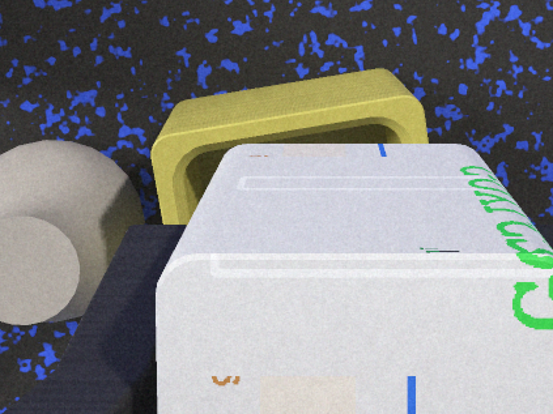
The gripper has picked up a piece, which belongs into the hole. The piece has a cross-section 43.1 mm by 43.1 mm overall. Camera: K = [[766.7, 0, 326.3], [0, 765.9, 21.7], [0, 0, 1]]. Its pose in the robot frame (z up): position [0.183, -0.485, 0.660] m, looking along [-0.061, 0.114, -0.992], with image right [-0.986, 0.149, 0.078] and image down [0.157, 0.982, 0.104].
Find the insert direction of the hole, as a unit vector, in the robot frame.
[0.00, 0.00, -1.00]
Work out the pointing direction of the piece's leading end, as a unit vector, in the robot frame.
[-0.07, 0.03, -1.00]
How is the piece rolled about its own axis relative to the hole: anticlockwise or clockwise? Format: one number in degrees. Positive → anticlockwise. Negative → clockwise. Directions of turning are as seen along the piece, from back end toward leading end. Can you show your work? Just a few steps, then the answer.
Across its leading end, its midline runs from [223, 271] to [478, 271]
Matched to the hole, that would run from [225, 290] to [477, 252]
So it's rolled about 9° clockwise
So: -9
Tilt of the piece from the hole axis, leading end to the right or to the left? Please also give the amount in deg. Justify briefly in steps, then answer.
Leading end at [351, 271]
30 mm back along its center line: [358, 367]
If it were straight, that would be at [377, 372]
The difference has a component of 17.3 px to the left
At about 7.93 px/mm, that's 17.3 / 7.93 = 2.2 mm
Its back end leans asin(2.2 / 30) = 4° that way, so its leading end points to the right
So: 4° right
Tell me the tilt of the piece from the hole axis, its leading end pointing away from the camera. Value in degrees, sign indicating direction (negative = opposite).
2
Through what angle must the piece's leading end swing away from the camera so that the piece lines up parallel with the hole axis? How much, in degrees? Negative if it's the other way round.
-2
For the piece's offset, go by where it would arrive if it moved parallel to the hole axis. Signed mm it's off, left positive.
-7.1 mm
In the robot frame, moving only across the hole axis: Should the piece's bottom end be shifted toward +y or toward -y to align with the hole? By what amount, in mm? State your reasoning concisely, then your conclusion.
Move to the right ≈ -7.1 mm, along [-1.00, -0.03, 0.00]
Move further from the camera ≈ 7.7 mm, along [-0.03, 1.00, 0.00]
y: -7.1 × -0.03 + 7.7 × 1.0 = 7.9 mm
So: 7.9 mm +y
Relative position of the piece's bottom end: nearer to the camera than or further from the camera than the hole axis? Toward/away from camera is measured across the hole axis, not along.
Nearer
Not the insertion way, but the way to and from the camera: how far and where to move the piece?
7.7 mm farther from the camera
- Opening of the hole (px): [307, 246]
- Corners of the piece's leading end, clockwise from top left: [222, 146], [480, 146], [476, 393], [225, 393]
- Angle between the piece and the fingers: 16°
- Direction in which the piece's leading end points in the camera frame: [0.00, -0.08, 1.00]
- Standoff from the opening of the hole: 32.5 mm
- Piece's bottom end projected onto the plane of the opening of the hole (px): [334, 204]
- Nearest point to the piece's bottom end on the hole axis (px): [317, 324]
